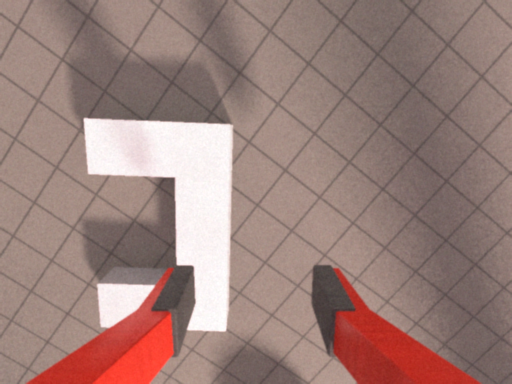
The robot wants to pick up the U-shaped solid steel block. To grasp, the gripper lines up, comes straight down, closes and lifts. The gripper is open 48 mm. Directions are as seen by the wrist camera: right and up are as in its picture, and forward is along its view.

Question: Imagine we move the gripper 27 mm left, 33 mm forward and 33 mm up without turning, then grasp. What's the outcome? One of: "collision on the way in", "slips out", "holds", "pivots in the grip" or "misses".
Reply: holds

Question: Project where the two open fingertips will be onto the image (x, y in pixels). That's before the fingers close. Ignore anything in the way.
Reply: (157, 202) and (249, 202)

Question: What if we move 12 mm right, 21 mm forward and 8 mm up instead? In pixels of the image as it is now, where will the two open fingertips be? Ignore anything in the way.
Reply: (228, 255) and (327, 255)
